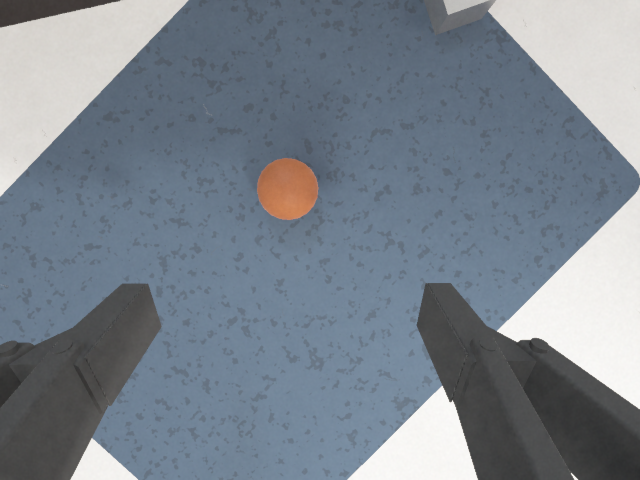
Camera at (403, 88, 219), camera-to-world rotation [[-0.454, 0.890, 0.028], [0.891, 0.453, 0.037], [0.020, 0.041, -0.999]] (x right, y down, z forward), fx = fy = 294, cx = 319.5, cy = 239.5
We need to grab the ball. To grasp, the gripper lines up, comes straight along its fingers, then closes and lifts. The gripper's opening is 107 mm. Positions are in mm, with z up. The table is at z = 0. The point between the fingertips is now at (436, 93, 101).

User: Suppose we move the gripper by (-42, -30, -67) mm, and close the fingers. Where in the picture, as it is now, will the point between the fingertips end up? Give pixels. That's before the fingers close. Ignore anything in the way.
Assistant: (285, 196)

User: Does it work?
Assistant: No
